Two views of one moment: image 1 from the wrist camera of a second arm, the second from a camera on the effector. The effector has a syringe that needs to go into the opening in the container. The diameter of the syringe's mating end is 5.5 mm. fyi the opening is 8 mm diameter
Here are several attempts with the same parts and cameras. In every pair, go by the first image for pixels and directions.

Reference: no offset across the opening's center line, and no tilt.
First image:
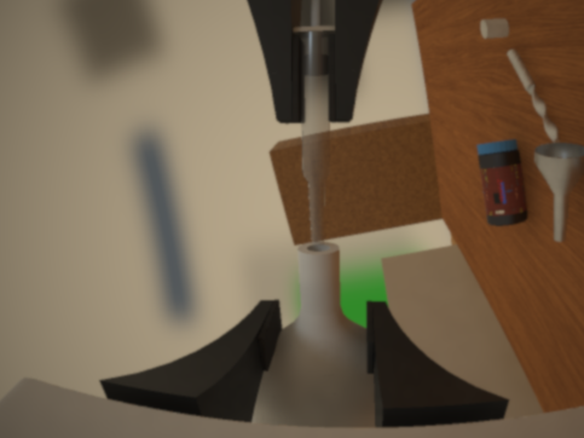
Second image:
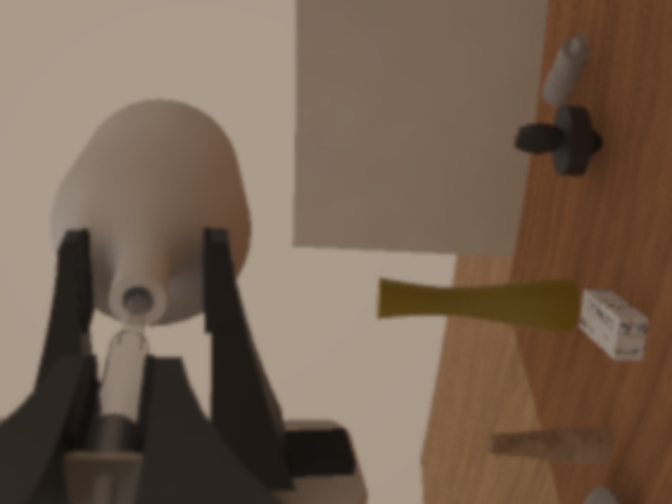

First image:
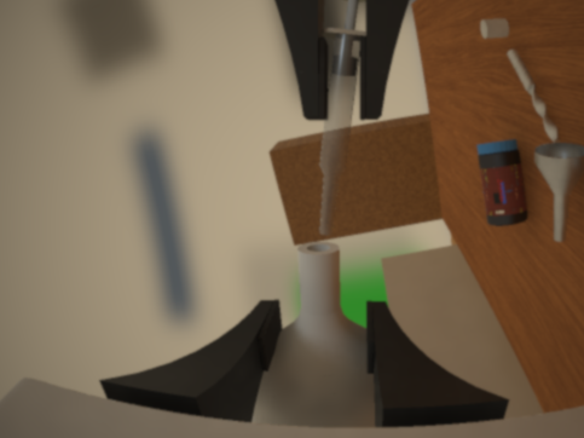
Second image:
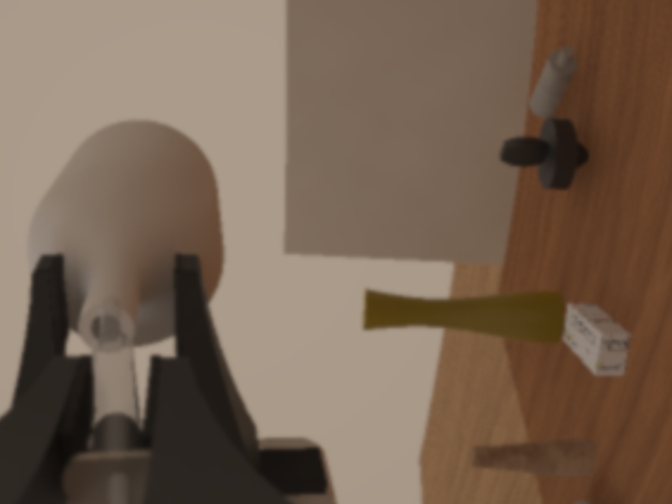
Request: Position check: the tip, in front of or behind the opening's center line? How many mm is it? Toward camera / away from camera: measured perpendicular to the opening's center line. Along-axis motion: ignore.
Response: 7.9 mm behind

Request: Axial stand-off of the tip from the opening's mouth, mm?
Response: 2.8 mm

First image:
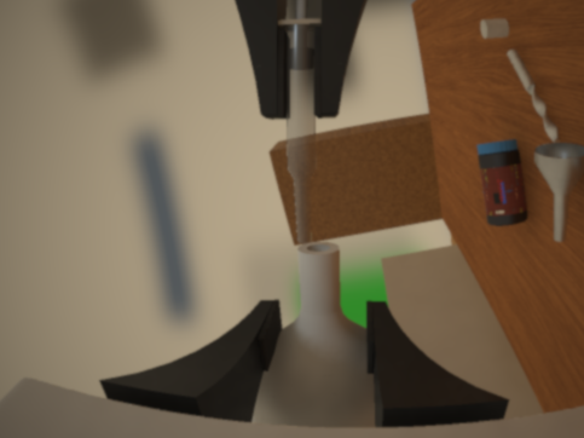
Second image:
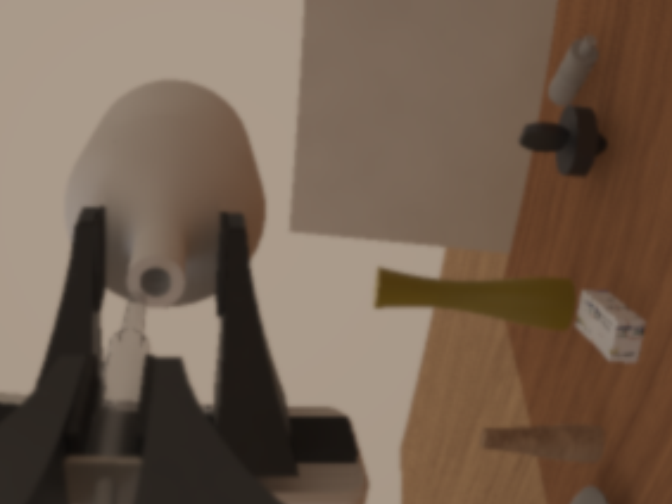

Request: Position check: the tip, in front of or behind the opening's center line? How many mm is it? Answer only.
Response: 2.8 mm in front

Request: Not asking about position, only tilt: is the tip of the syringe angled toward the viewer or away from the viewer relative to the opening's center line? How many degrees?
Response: 0°

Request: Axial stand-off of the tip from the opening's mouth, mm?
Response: 3.1 mm
